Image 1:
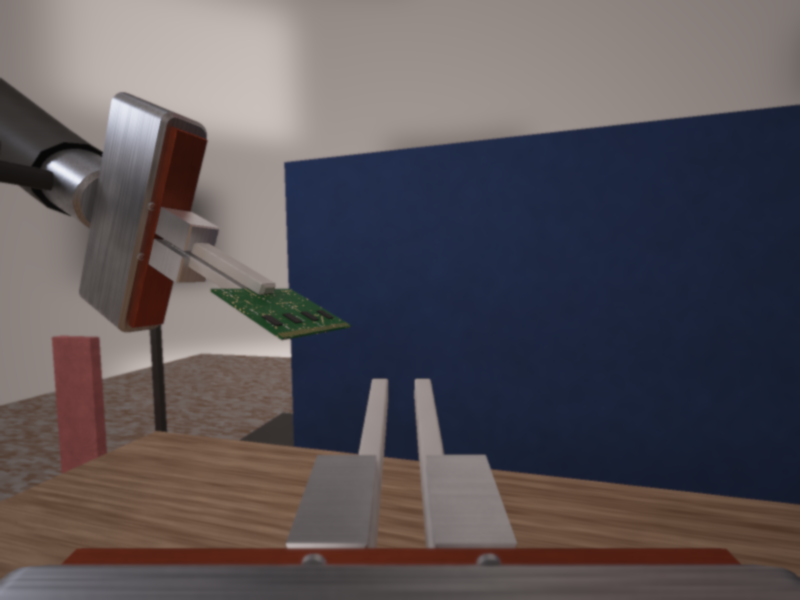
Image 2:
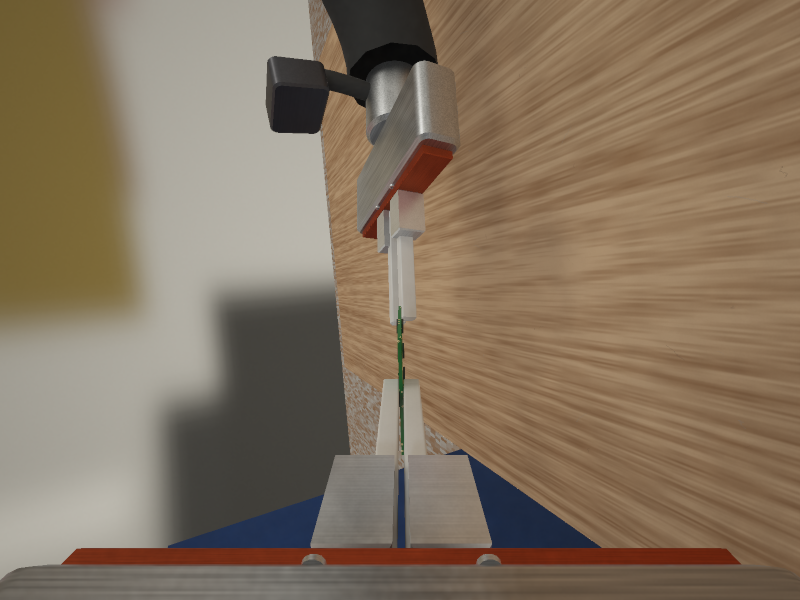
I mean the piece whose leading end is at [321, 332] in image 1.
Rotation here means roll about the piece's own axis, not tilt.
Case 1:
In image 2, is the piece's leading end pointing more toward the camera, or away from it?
away
